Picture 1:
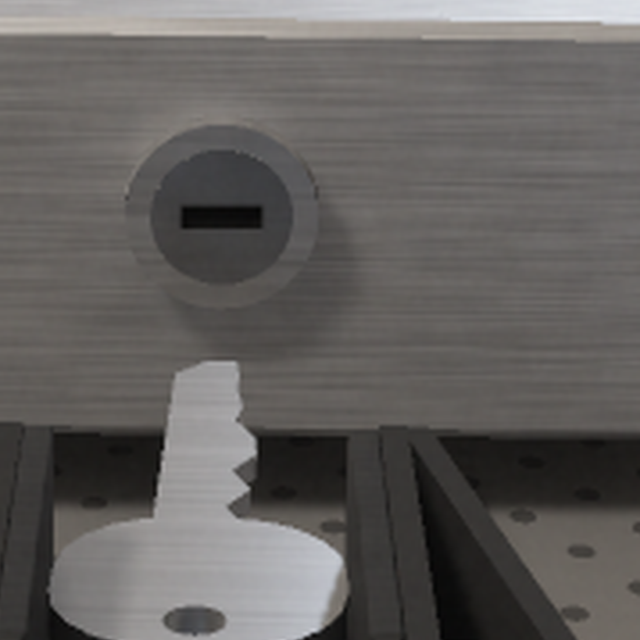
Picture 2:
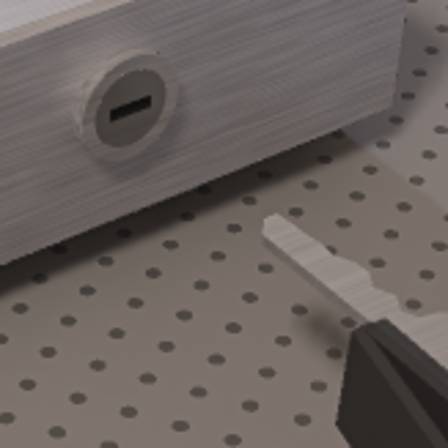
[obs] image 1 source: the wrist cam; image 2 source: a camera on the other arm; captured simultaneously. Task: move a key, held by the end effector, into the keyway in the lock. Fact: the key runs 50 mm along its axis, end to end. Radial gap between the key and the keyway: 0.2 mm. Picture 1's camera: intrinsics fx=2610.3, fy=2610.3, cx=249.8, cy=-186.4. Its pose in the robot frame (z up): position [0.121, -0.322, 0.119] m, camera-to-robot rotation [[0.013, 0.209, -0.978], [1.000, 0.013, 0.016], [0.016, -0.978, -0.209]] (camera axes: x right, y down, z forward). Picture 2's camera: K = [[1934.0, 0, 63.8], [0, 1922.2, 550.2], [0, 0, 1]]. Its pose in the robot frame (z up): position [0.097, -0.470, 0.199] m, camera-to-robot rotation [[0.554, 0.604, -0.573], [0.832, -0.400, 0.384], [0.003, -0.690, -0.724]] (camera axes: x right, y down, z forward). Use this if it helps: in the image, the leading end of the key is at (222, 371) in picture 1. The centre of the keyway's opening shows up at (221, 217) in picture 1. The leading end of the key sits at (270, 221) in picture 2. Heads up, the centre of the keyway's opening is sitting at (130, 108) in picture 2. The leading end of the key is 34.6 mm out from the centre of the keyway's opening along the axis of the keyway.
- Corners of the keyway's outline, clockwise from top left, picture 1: (180, 205), (263, 206), (263, 229), (180, 228)
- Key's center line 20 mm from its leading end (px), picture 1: (212, 472)
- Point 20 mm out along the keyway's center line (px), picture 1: (222, 302)
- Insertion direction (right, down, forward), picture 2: [-0.55, -0.60, 0.57]
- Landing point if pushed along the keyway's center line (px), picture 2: (130, 107)
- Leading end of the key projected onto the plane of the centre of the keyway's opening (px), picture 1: (221, 215)
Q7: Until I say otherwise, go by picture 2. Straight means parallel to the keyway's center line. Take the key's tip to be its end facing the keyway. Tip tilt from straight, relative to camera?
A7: 4° away from the camera.
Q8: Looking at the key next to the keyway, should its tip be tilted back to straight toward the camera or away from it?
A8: Its tip should be tilted back toward the camera.
